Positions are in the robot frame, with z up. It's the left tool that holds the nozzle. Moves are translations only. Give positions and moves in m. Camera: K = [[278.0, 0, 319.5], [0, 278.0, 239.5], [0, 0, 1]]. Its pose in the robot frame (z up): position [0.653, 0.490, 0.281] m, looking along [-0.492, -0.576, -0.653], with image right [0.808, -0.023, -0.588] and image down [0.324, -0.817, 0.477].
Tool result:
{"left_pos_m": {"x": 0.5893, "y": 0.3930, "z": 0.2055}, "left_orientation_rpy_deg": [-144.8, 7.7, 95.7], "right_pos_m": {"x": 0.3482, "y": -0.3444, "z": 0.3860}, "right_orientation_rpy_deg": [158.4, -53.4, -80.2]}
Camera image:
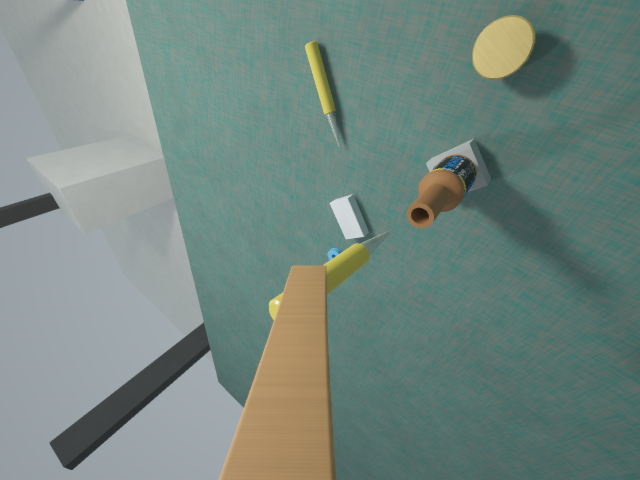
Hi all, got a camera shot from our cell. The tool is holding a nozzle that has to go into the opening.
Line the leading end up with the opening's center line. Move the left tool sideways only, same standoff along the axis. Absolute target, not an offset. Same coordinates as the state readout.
{"x": 0.6030, "y": 0.4016, "z": 0.2055}
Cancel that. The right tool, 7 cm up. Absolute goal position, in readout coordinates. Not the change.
{"x": 0.3482, "y": -0.3444, "z": 0.4560}
